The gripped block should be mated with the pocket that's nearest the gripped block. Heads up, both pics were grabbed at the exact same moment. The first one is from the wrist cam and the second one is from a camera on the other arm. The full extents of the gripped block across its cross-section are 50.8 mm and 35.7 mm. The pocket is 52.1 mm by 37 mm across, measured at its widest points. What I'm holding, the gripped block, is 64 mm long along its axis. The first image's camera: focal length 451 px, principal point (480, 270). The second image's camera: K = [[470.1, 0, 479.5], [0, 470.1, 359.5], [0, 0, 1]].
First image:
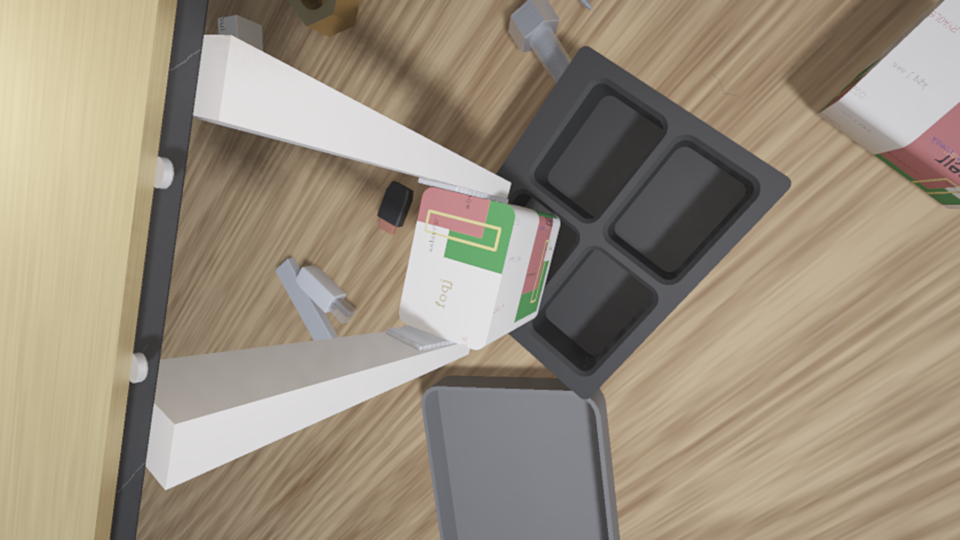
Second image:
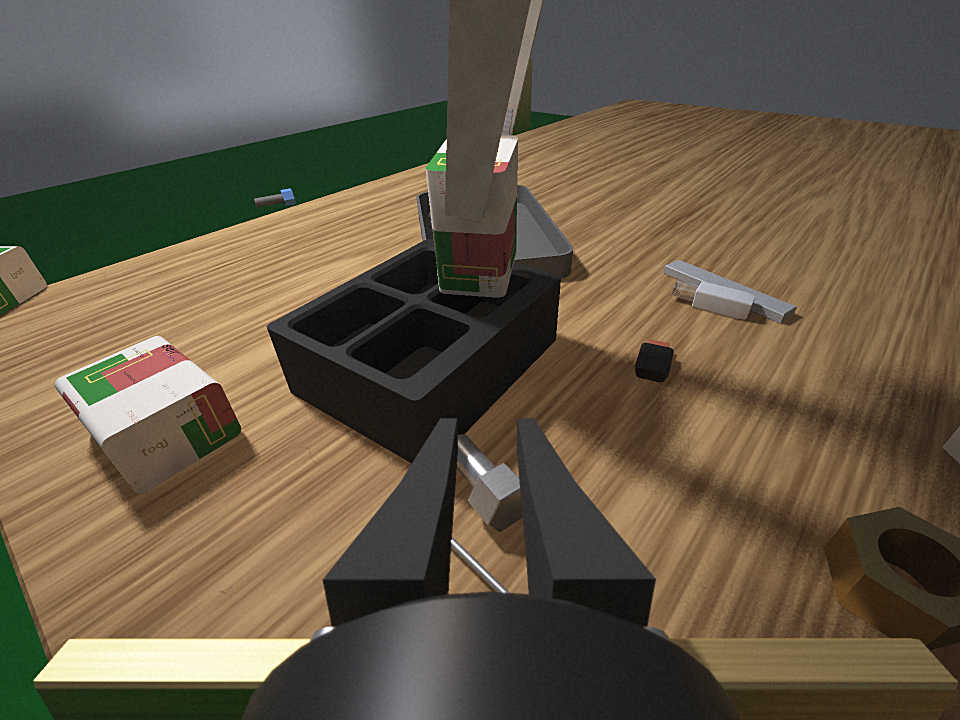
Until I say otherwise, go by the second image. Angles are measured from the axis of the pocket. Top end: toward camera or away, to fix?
away
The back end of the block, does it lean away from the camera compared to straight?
No
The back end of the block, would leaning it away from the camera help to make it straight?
Yes
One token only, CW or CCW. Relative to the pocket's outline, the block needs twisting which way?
CW
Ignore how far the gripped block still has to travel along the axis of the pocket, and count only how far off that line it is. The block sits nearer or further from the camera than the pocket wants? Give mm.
Further, 2 mm.
